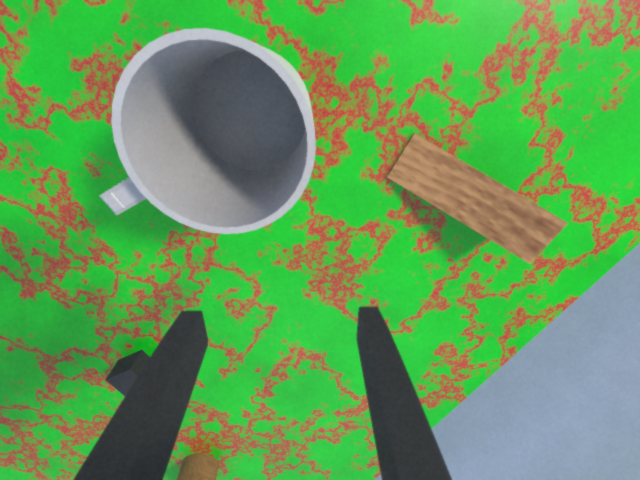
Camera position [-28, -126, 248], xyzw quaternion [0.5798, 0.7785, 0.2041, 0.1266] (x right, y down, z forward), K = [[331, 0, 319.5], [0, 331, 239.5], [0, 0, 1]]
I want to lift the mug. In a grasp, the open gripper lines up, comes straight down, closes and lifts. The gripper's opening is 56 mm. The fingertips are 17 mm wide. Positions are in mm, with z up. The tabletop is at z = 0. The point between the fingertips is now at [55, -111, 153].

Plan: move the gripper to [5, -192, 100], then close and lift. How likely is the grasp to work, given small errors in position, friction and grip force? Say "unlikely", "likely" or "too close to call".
too close to call

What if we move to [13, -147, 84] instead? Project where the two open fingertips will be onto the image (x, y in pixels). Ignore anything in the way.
[180, 146] and [298, 145]

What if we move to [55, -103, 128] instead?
[239, 289] and [366, 287]

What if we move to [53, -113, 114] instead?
[223, 263] and [342, 261]

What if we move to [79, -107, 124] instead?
[222, 322] and [339, 319]

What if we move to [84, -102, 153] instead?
[216, 381] and [353, 377]

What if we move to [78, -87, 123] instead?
[264, 327] and [378, 324]

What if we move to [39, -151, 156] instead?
[81, 269] and [259, 266]
